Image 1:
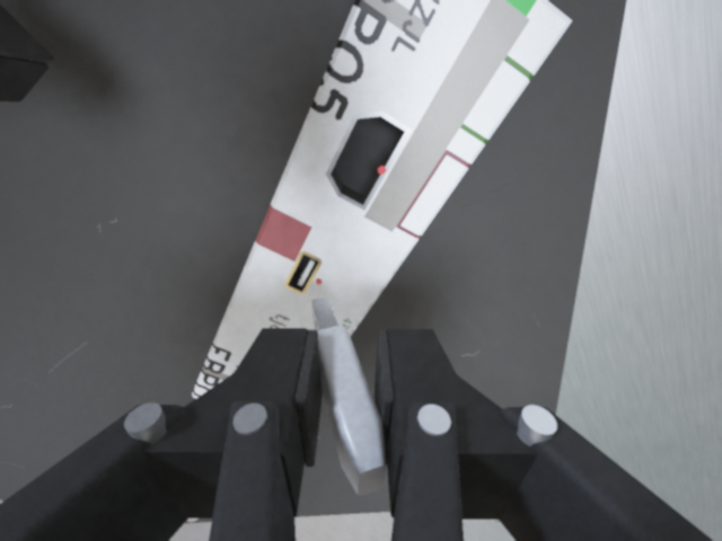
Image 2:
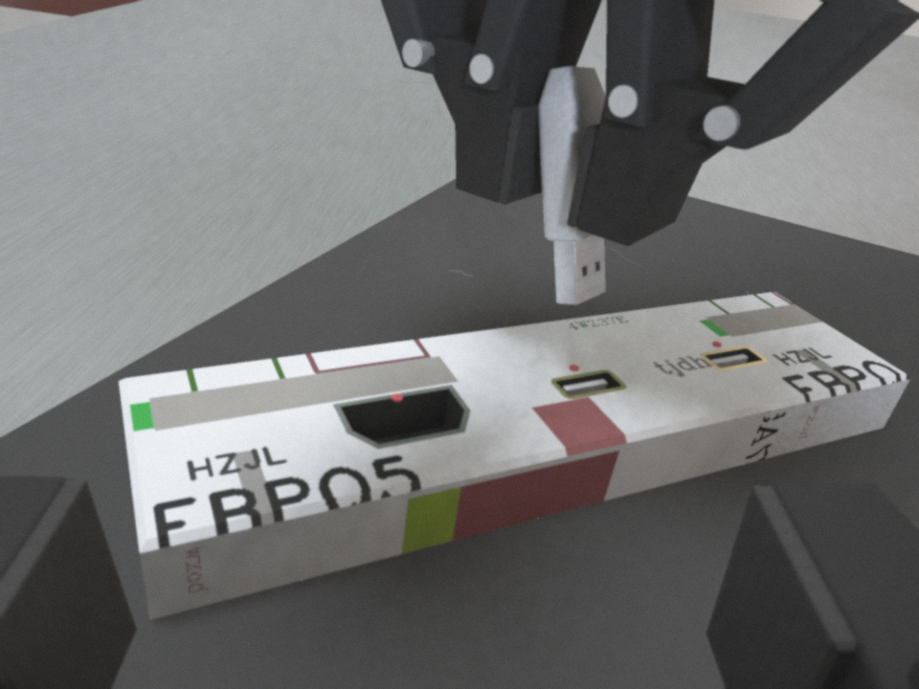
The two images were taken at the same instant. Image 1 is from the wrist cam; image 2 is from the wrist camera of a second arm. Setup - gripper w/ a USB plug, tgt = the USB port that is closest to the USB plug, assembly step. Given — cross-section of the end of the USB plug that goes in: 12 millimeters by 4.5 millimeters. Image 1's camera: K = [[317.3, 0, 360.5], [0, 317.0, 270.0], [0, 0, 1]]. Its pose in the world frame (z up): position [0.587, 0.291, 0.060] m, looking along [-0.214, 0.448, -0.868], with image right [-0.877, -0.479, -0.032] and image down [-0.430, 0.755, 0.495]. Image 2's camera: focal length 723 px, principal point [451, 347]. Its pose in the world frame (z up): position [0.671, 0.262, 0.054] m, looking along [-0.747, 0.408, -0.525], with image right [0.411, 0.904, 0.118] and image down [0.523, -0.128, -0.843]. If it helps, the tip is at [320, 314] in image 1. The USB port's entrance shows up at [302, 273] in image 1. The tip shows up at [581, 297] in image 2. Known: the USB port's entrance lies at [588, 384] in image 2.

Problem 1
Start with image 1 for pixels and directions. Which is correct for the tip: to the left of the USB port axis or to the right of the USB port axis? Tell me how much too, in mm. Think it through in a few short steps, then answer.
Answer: Tip at [320, 314], USB port at [302, 273]
Gap along the axis ≈ 14.6 mm
Pushed straight in, it lands at [327, 285]
Its miss has a component of 26.9 px to the right
Scale that way ≈ 3.32 px/mm
Offset = 26.9 / 3.32 = 8.1 mm
Answer: right, 8.1 mm
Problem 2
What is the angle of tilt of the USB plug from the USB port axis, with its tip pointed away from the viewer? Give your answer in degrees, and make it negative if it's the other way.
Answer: 0
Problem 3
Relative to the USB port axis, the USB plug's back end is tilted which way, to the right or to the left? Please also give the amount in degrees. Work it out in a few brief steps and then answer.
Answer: Tip at [320, 314]
30 mm back along its center line: [352, 418]
If it were straight, that would be at [297, 414]
The difference has a component of 55.0 px to the right
At about 5.23 px/mm, that's 55.0 / 5.23 = 10.5 mm
Its back end leans asin(10.5 / 30) = 20° that way, so its tip points to the left
Answer: right, 20°
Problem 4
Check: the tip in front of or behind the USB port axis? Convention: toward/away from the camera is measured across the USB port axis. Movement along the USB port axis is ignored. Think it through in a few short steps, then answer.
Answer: Image 1: tip at [320, 314], USB port at [302, 273]
Image 2: tip at [581, 297], USB port at [588, 384]
Let g be the gap along the axis, d the offset away from image 1's camera, and s the offset to the right in image 1
s ≈ 8.1 mm
In image 1 it looks 8.6 mm out along the axis: 0.54 g + 0.84 d - 0.07 s = 8.6
In image 2 it looks 15.6 mm out along the axis: 0.84 g + 0.42 d + 0.33 s = 15.6
Solving: g = 14.6 mm, d = 1.5 mm
Answer: behind
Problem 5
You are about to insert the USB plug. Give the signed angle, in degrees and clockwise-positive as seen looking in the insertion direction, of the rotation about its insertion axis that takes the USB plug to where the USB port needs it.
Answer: +28°
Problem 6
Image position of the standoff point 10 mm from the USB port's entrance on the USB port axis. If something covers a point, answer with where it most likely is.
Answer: [295, 292]
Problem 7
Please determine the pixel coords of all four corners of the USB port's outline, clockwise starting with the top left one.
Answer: [303, 253], [319, 261], [302, 292], [287, 285]
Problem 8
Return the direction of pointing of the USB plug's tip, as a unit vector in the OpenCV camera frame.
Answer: [-0.30, -0.57, 0.77]
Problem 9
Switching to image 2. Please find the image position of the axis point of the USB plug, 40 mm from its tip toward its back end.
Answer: [573, 77]
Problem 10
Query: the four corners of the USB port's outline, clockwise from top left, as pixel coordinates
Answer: [554, 381], [607, 372], [622, 386], [568, 396]
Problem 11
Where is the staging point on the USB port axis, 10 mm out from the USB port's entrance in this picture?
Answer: [600, 340]
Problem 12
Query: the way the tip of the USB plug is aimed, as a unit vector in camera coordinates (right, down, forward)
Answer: [0.08, 0.96, 0.26]
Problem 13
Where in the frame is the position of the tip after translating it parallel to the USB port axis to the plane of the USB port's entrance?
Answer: [566, 361]
